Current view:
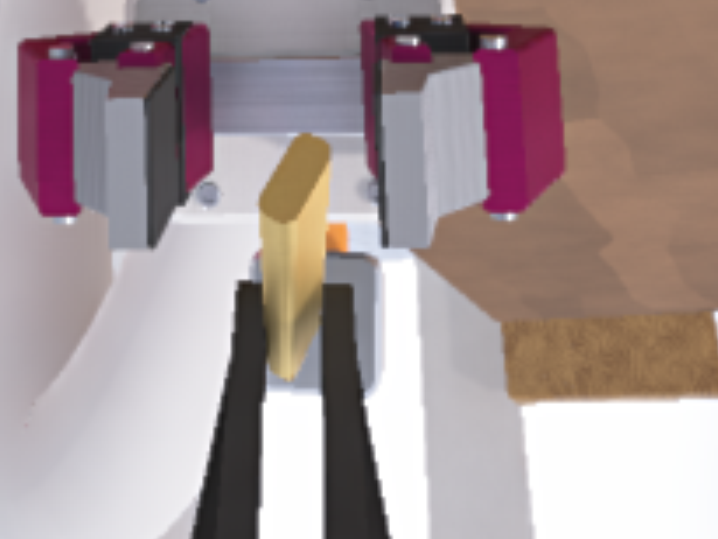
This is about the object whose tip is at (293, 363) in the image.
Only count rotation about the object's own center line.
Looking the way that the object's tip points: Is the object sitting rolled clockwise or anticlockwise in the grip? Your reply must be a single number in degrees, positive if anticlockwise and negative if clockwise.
-28

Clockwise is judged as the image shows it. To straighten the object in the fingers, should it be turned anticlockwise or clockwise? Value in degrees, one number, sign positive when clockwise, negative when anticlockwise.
-28

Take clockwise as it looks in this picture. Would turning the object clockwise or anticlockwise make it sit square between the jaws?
Anticlockwise

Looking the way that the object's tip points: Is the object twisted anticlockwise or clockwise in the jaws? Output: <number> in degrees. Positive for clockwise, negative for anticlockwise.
+28
